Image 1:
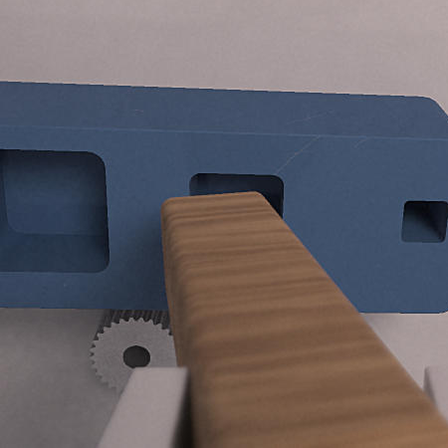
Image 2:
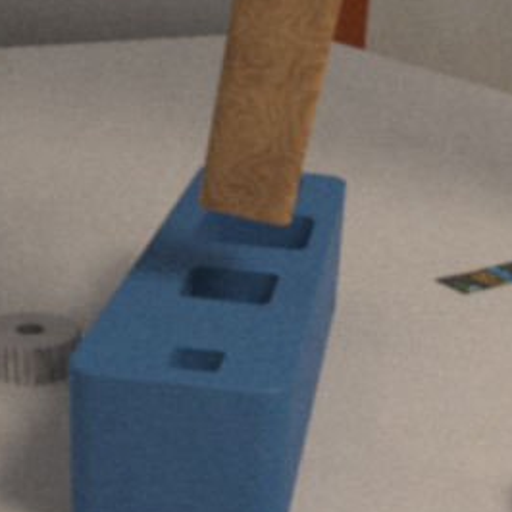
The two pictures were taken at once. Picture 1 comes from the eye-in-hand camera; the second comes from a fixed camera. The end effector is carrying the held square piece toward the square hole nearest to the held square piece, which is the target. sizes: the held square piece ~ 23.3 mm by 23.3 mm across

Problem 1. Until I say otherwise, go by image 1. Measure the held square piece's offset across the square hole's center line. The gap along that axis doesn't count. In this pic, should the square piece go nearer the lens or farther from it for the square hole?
Farther

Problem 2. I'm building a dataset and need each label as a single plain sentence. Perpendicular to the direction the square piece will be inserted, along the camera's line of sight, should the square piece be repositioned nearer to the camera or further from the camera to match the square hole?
It should be repositioned further from the camera.

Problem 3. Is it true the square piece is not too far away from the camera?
Yes

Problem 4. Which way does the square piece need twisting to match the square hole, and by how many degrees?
Clockwise, 3°

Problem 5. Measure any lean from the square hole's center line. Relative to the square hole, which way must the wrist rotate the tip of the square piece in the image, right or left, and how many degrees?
Right, 9 degrees

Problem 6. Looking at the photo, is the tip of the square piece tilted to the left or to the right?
To the left.

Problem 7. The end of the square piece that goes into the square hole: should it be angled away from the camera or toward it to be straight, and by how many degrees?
Toward the camera, 10°

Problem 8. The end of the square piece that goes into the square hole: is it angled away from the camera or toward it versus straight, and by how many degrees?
Away from the camera, 10°

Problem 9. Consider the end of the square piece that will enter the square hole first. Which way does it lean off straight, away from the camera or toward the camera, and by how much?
Away from the camera, 10°

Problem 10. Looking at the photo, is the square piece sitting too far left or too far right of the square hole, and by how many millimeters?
Too far left, 4.0 mm
